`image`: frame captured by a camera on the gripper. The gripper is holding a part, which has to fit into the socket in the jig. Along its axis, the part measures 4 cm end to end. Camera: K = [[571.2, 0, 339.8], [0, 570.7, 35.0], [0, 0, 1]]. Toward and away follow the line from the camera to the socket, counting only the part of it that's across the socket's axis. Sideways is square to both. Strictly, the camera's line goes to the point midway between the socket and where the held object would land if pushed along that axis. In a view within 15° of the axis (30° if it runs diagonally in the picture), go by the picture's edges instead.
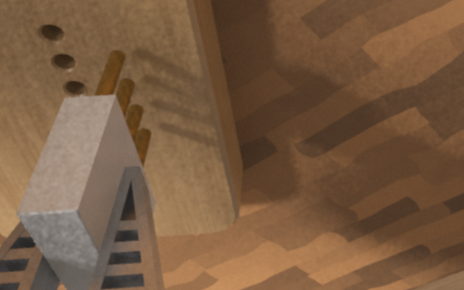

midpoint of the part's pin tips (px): (132, 96)
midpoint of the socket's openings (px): (70, 76)
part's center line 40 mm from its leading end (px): (80, 269)
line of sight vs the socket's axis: 47°
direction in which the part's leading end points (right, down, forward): [-0.07, -0.63, 0.77]
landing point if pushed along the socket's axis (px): (135, 84)
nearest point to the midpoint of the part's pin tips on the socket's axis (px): (64, 88)
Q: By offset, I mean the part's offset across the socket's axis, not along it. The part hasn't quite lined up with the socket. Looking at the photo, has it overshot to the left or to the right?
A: It has overshot to the right.
